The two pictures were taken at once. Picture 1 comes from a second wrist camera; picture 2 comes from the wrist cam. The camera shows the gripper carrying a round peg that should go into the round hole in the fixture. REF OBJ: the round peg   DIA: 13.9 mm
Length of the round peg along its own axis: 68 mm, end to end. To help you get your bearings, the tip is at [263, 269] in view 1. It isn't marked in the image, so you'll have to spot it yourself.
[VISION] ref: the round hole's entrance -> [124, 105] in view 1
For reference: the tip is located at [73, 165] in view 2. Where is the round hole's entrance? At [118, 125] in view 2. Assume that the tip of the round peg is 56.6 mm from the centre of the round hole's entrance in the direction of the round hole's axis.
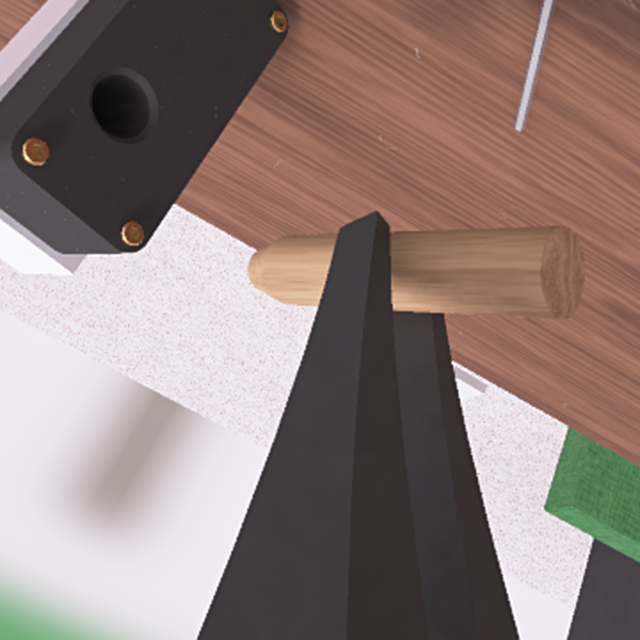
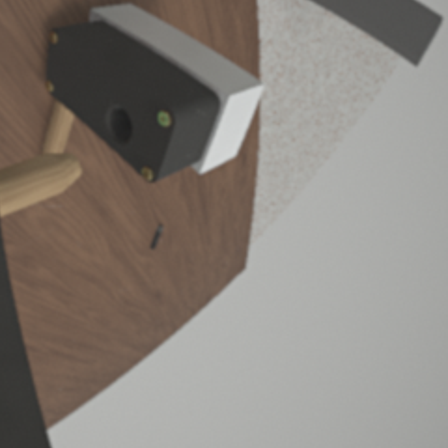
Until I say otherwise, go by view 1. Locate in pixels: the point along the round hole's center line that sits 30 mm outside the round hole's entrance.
[194, 88]
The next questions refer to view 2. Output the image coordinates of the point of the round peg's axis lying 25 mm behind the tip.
[8, 189]
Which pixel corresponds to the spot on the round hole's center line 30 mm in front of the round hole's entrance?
[68, 141]
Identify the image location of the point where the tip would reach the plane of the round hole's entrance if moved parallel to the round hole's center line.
[183, 124]
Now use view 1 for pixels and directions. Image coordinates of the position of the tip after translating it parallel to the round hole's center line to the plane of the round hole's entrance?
[118, 268]
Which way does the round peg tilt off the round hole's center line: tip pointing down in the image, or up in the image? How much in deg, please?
0°
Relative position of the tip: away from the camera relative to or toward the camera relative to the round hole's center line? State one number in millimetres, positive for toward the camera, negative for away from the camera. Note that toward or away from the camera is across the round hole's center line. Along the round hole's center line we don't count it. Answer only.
9.1
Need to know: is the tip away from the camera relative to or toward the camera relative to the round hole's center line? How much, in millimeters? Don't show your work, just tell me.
toward, 9.1 mm
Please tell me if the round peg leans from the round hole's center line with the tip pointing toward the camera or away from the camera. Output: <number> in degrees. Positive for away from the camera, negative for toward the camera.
0
